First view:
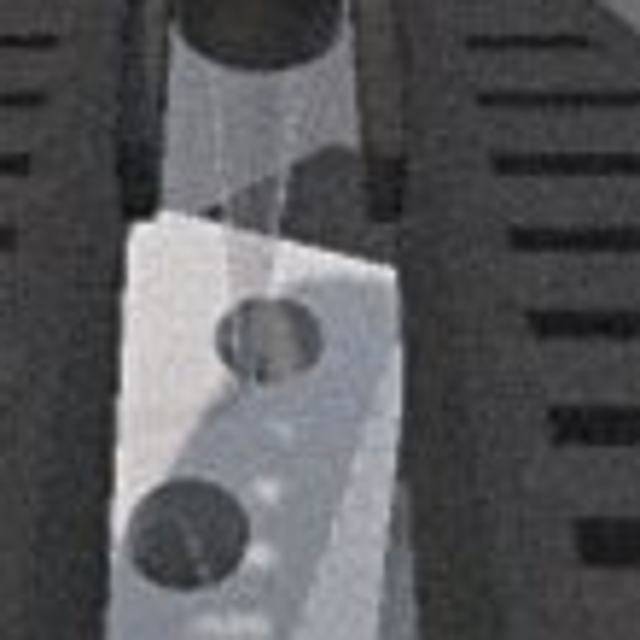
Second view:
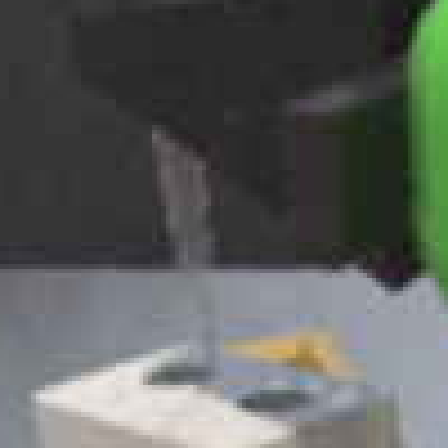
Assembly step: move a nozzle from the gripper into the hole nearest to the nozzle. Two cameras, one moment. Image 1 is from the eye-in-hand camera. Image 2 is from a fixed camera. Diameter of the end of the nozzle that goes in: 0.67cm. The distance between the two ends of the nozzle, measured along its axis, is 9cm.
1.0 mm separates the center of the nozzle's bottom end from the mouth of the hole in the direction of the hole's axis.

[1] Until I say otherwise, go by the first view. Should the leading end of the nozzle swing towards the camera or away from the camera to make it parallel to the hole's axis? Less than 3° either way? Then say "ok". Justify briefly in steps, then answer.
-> Leading end at (245, 388)
30 mm back along its center line: (256, 103)
If it were straight, that would be at (249, 108)
The difference has a component of 5.4 px away from the camera
At about 9.73 px/mm, that's 5.4 / 9.73 = 0.6 mm
Its top leans asin(0.6 / 30) = 1° that way, so its leading end points towards the camera
=> ok
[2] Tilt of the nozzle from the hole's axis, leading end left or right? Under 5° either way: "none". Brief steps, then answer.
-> Leading end at (245, 388)
30 mm back along its center line: (256, 103)
If it were straight, that would be at (249, 108)
The difference has a component of 6.9 px right
At about 14.48 px/mm, that's 6.9 / 14.48 = 0.5 mm
Its top leans asin(0.5 / 30) = 1° that way, so its leading end points left
=> none
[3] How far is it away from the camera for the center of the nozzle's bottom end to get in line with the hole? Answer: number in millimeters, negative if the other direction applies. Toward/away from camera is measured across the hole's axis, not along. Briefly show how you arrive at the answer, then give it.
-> The first view: leading end at (245, 388), hole at (268, 338)
The second view: leading end at (209, 375), hole at (179, 376)
Let g be the gap along the axis, d the offset away from the first view's camera, and s the offset to the right in the first view
s ≈ -1.8 mm
In the first view it looks -4.0 mm out along the axis: 0.64 g + 0.77 d + 0.01 s = -4.0
In the second view it looks -0.4 mm out along the axis: 0.96 g + 0.17 d + 0.21 s = -0.4
Solving: g = 1.0 mm, d = -6.0 mm
=> 6.0
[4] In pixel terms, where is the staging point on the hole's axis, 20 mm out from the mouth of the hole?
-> (273, 164)
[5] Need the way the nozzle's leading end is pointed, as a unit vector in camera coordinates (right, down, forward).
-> [-0.03, 0.81, 0.59]
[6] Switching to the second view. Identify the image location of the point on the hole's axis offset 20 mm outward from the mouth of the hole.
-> (158, 217)
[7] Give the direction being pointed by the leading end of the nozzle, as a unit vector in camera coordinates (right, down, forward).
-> [0.15, 0.95, 0.28]
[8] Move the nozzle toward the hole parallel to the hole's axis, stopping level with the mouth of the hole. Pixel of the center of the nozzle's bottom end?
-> (210, 383)
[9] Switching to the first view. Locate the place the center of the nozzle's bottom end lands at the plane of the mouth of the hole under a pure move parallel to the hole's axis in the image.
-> (245, 397)
